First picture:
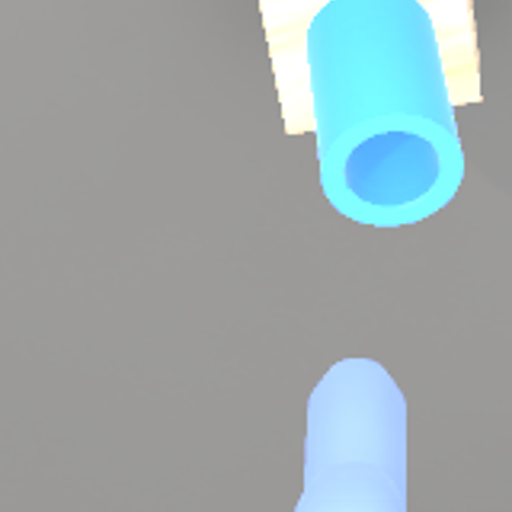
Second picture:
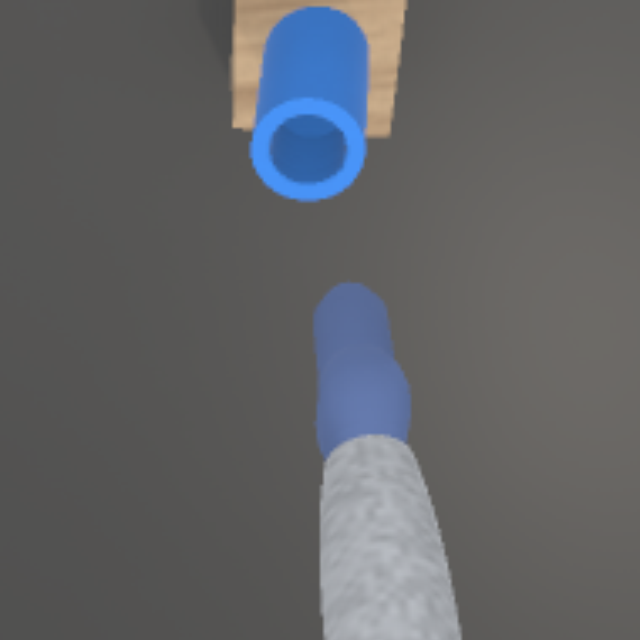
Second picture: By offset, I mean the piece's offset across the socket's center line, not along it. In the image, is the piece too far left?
No
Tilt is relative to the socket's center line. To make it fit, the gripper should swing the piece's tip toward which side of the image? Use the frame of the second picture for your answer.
Right
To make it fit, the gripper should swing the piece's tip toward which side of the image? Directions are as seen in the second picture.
Right
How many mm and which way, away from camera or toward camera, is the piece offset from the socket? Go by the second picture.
0.8 mm away from the camera.
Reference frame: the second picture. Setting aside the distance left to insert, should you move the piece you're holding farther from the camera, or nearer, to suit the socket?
Nearer
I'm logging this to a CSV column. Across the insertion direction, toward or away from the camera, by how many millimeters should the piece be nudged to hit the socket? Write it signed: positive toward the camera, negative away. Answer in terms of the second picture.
0.8
